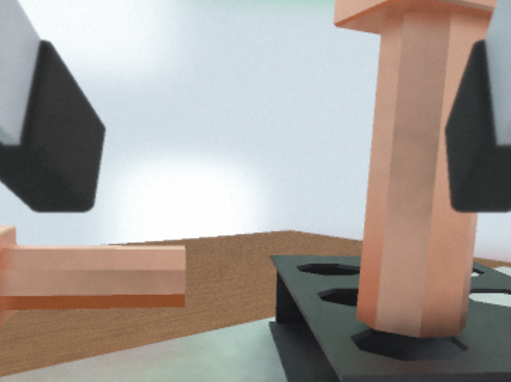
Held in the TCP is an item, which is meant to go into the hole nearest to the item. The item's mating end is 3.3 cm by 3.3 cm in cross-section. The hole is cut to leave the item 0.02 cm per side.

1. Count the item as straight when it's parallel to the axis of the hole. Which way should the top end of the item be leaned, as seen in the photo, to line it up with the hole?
Left

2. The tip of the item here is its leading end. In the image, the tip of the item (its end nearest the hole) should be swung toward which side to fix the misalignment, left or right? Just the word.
right

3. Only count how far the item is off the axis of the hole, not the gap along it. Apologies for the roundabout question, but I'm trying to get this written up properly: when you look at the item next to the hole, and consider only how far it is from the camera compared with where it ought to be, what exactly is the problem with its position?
It's too far from the camera
